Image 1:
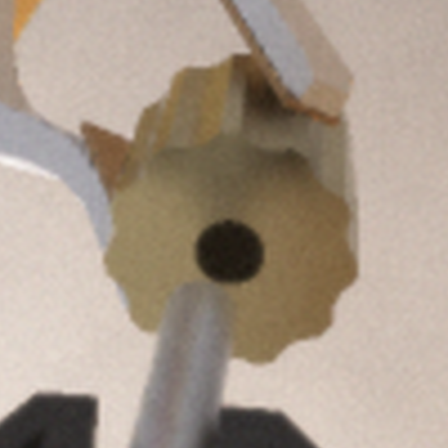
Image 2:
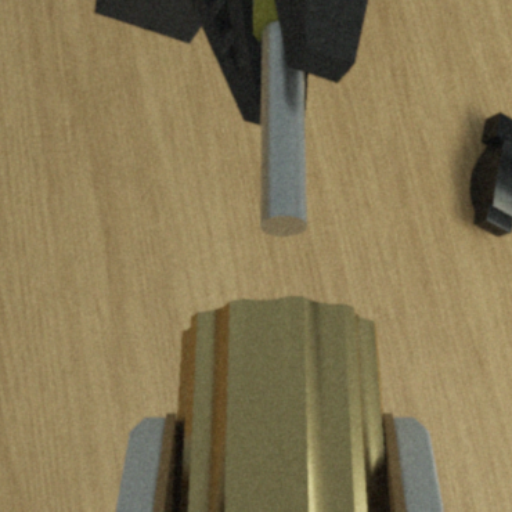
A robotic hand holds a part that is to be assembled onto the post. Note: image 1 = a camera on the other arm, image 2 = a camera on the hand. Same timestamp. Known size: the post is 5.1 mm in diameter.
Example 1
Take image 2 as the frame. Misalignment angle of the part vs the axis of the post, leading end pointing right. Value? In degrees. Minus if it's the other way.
0

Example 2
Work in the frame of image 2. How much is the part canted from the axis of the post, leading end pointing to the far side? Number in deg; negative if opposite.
+1

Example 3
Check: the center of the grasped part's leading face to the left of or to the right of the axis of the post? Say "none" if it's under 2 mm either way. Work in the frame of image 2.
none

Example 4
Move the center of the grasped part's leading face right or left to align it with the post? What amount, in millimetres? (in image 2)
0 mm
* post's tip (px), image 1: (201, 313)
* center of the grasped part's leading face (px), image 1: (229, 253)
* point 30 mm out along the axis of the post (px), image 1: (232, 167)
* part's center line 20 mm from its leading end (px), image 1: (242, 162)
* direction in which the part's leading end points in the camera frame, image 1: [-0.18, 0.34, -0.92]
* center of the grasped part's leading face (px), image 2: (279, 333)
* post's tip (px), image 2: (283, 226)
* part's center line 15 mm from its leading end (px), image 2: (281, 493)
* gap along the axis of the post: 11 mm
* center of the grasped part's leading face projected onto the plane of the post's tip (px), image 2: (279, 230)
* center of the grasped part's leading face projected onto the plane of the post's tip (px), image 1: (216, 316)

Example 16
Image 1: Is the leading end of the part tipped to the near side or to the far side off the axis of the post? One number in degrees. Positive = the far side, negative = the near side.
0
